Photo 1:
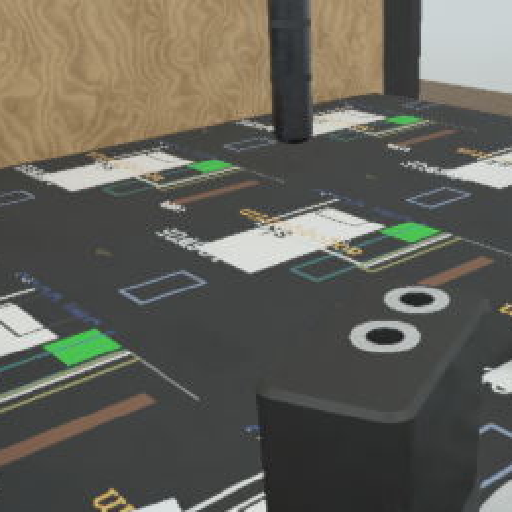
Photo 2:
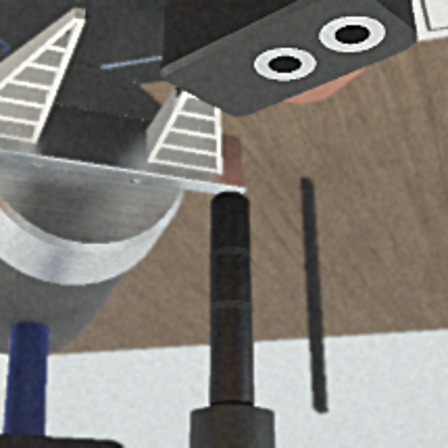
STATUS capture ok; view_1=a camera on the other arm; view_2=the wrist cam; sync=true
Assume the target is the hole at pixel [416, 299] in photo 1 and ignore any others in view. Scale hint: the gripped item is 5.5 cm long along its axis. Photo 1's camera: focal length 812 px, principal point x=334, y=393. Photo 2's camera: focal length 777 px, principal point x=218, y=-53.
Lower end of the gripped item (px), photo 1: x=293, y=140
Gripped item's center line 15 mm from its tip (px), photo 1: x=289, y=36
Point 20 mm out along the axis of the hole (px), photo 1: x=419, y=192
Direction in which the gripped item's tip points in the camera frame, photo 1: [0.01, 0.86, 0.51]
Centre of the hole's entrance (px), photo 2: x=352, y=34
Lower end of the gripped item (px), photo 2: x=230, y=196
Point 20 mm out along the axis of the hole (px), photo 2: x=363, y=133
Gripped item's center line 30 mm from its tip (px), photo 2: x=232, y=412
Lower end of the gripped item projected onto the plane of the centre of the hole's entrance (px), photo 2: x=231, y=31
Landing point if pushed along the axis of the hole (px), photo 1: x=302, y=321

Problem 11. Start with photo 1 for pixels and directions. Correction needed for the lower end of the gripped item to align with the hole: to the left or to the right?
Right

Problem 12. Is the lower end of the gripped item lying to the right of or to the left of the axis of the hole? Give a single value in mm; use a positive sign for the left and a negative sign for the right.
20.7

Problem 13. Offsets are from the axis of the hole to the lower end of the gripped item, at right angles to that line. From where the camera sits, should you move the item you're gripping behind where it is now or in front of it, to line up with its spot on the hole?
Behind

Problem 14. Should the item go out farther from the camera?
Yes
